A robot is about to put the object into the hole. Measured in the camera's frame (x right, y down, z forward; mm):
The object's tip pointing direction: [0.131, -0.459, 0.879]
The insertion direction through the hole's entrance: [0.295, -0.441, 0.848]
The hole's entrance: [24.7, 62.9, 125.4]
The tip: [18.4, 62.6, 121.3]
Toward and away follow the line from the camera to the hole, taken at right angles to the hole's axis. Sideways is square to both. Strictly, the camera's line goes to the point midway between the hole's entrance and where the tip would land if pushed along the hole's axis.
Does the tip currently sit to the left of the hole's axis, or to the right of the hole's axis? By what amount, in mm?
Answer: left, 5.0 mm
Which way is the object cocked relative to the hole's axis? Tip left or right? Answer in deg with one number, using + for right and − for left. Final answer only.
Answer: -10
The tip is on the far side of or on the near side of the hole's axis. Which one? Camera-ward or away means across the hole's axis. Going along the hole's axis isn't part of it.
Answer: near side
